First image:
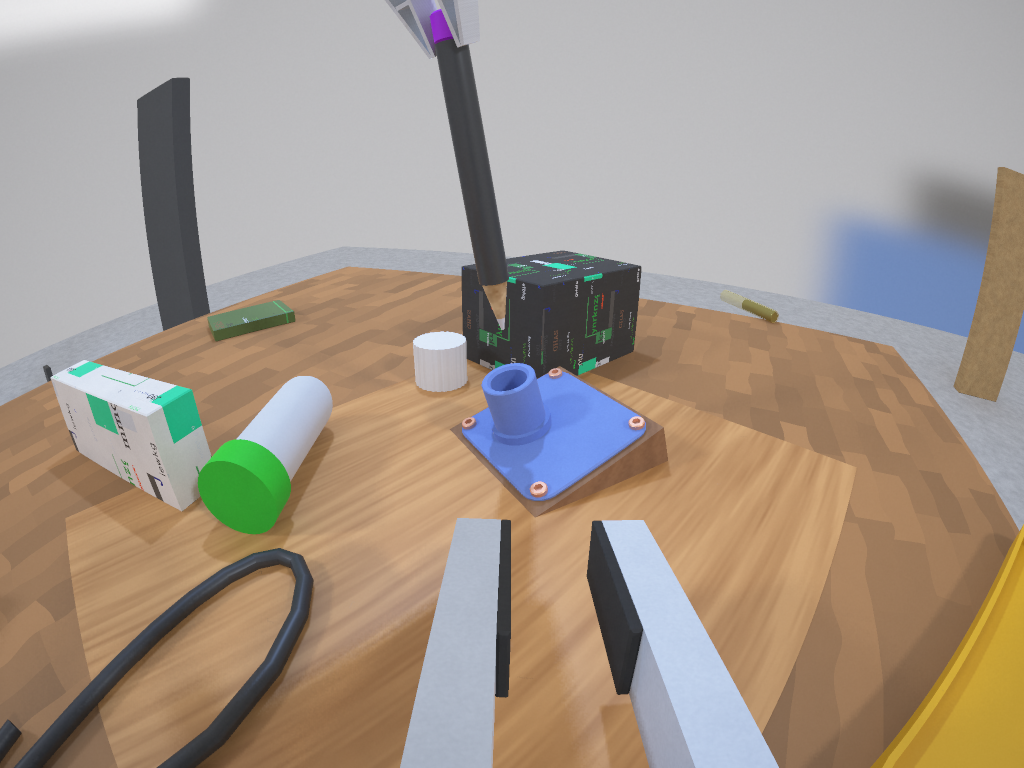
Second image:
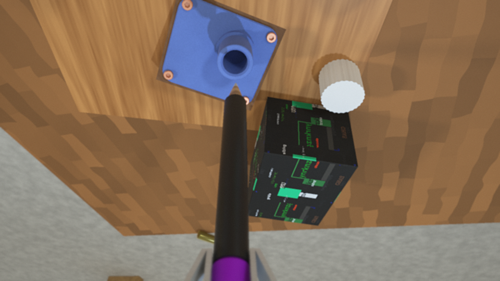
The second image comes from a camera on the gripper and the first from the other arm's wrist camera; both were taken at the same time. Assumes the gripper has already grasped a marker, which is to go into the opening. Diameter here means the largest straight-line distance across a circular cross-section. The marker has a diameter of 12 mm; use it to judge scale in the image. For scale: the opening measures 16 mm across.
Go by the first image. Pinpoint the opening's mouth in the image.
(507, 378)

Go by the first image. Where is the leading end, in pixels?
(502, 329)

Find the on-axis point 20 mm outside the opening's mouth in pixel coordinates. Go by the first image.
(495, 337)

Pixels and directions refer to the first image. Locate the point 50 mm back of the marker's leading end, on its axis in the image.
(481, 208)

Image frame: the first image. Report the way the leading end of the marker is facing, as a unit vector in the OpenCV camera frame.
[0.16, 0.87, 0.47]

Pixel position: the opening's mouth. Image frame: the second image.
(235, 62)

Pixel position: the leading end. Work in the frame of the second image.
(235, 83)

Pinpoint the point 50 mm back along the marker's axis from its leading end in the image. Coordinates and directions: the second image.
(234, 137)

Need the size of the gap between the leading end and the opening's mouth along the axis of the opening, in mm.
20.6 mm

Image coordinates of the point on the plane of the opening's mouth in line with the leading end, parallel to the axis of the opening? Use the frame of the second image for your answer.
(235, 71)

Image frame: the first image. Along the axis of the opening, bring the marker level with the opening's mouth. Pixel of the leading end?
(514, 370)

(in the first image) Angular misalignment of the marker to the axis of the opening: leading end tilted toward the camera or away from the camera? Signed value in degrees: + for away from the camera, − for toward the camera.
-5

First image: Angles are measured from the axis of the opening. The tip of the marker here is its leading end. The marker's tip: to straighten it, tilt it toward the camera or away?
Away, by 5°.

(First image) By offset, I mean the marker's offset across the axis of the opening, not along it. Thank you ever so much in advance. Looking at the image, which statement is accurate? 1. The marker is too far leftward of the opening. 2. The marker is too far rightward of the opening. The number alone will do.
2

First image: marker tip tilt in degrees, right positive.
-6

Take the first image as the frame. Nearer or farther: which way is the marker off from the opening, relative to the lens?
Farther
